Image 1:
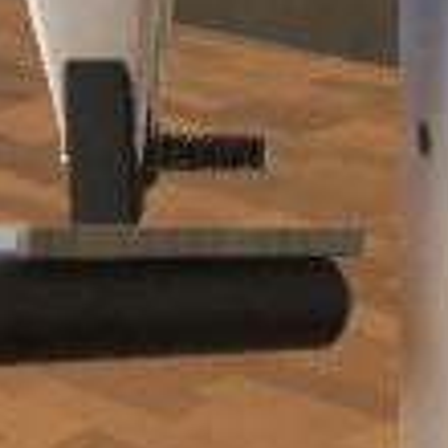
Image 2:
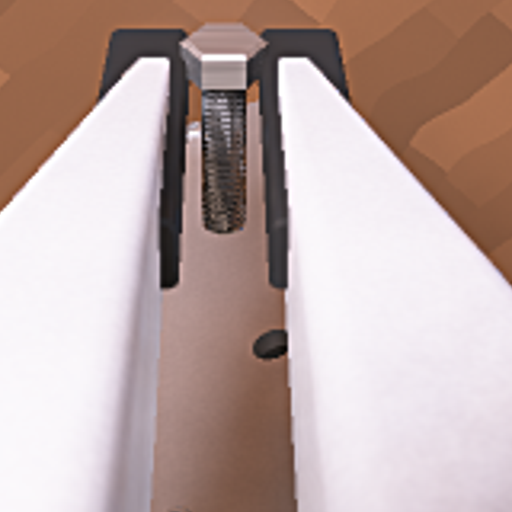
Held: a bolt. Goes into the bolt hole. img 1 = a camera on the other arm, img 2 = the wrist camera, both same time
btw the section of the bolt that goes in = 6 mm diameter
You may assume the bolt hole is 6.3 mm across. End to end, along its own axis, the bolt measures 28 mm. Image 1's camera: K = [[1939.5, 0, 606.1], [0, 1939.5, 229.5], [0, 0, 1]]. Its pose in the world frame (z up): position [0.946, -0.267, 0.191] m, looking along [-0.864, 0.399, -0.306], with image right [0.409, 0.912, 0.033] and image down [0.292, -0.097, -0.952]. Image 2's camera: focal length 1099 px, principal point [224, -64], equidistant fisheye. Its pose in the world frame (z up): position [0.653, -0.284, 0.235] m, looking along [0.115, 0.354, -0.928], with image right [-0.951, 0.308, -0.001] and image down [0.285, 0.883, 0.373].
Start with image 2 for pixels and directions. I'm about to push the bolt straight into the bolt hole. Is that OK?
No. Swing the bolt's back end 17° left and 4° to the far side, pivoting on its tip. Then slide it straight in.
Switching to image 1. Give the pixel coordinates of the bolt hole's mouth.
[424, 139]
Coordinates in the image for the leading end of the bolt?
[267, 152]
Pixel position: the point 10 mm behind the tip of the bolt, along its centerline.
[197, 152]
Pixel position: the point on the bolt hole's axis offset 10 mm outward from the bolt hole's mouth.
[359, 144]
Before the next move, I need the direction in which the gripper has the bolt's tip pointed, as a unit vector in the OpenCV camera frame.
[0.99, 0.00, 0.11]
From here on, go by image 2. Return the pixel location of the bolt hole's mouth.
[273, 344]
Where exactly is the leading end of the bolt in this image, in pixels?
[224, 223]
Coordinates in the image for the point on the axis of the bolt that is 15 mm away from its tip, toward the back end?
[224, 130]
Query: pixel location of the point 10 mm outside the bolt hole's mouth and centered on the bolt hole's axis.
[253, 296]
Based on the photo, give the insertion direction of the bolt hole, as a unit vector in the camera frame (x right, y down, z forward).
[0.31, 0.88, 0.35]
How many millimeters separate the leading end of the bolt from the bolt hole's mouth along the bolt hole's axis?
24 mm
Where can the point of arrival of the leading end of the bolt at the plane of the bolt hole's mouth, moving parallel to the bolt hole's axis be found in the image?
[273, 343]
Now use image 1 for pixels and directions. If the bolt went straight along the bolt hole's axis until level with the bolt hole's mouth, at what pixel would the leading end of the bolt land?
[423, 140]
